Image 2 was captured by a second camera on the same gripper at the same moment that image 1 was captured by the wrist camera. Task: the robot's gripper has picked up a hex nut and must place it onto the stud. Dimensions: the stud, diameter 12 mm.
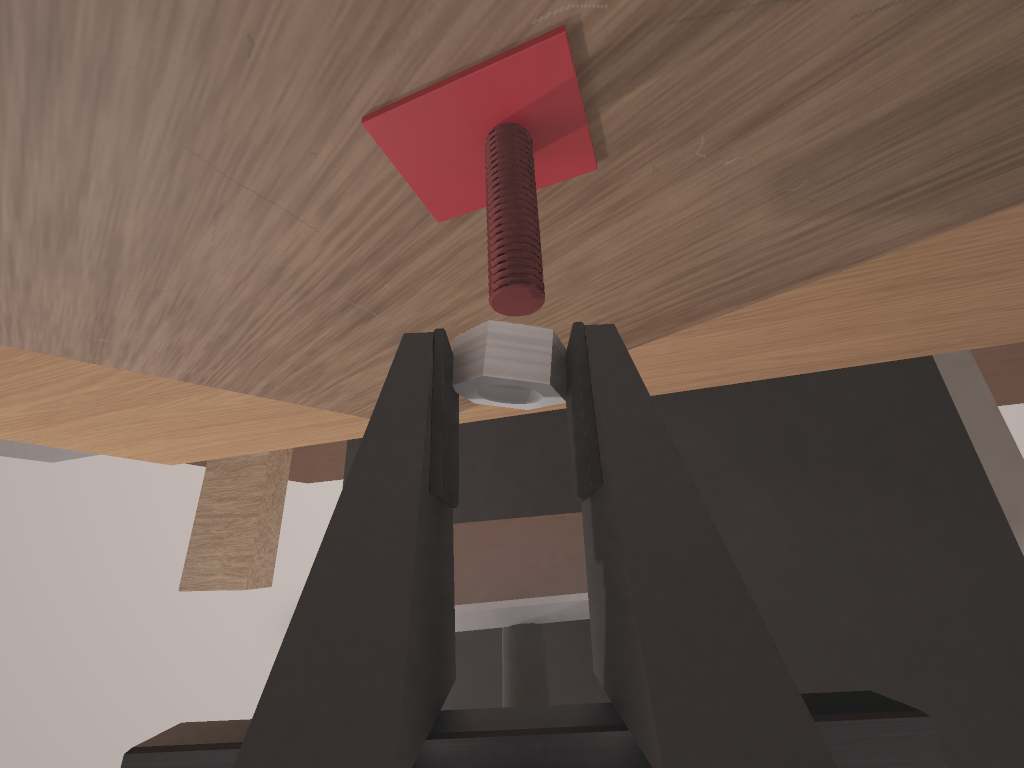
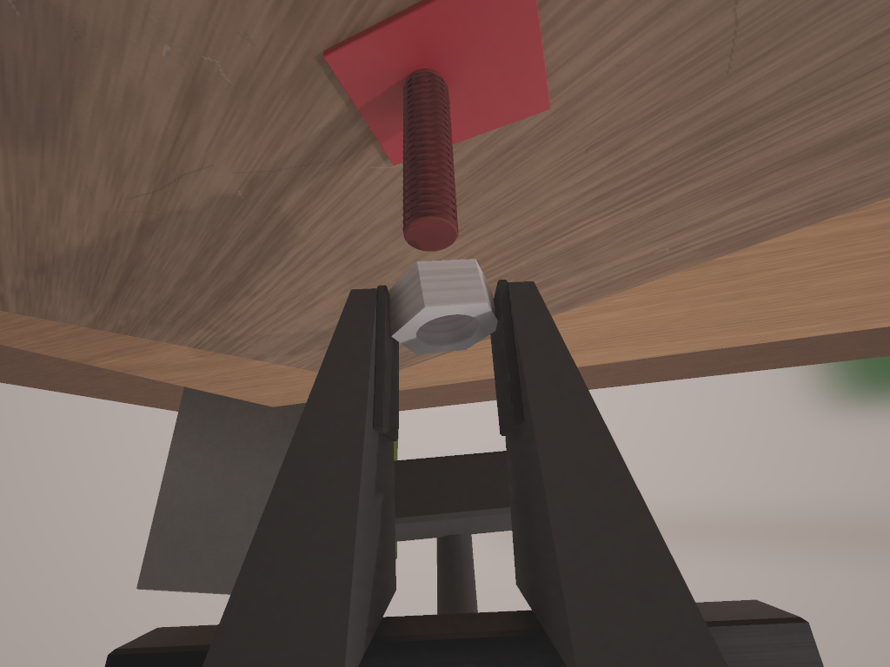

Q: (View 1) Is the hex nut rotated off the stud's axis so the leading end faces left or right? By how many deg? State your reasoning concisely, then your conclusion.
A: Leading end at x=512, y=343
10 mm back along its center line: x=508, y=393
If it were straight, that would be at x=515, y=392
The difference has a component of 7.2 px left
At about 5.44 px/mm, that's 7.2 / 5.44 = 1.3 mm
Its rear end leans asin(1.3 / 10) = 7° that way, so its leading end points right
Final answer: 7 deg right

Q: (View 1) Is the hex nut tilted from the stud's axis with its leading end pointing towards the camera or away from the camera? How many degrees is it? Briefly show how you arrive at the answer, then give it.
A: Leading end at x=512, y=343
10 mm back along its center line: x=508, y=393
If it were straight, that would be at x=515, y=392
The difference has a component of 1.4 px away from the camera
At about 1.89 px/mm, that's 1.4 / 1.89 = 0.7 mm
Its rear end leans asin(0.7 / 10) = 4° that way, so its leading end points towards the camera
Final answer: 4 deg towards

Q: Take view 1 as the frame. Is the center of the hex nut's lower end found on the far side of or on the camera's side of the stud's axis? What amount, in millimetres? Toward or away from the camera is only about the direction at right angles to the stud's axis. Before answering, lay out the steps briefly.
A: View 1: leading end at x=512, y=343, stud at x=517, y=303
View 2: leading end at x=439, y=288, stud at x=430, y=236
Let g be the gap along the axis, d the offset away from view 1's camera, and s the offset to the right in view 1
s ≈ -1.3 mm
In view 1 it looks 7.6 mm out along the axis: 0.84 g + 0.54 d = 7.6
In view 2 it looks 10.6 mm out along the axis: 0.79 g - 0.61 d + 0.03 s = 10.6
Solving: g = 11.1 mm, d = -3.1 mm
Final answer: 3.1 mm to the camera's side

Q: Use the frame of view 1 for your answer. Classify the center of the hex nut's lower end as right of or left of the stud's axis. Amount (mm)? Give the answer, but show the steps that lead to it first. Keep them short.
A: Leading end at x=512, y=343, stud at x=517, y=303
Gap along the axis ≈ 11.0 mm
Pushed straight on, it lands at x=510, y=294
Its miss has a component of 6.3 px left
Scale that way ≈ 4.88 px/mm
Offset = 6.3 / 4.88 = 1.3 mm
Final answer: 1.3 mm left

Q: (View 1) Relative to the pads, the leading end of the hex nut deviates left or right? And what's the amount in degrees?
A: 8 deg right
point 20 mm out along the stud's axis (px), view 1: x=522, y=393
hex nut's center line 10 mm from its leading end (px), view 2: x=448, y=330
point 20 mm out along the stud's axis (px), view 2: x=433, y=322
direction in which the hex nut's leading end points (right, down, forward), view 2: [-0.17, -0.88, 0.45]
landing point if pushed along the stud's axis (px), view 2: x=437, y=244
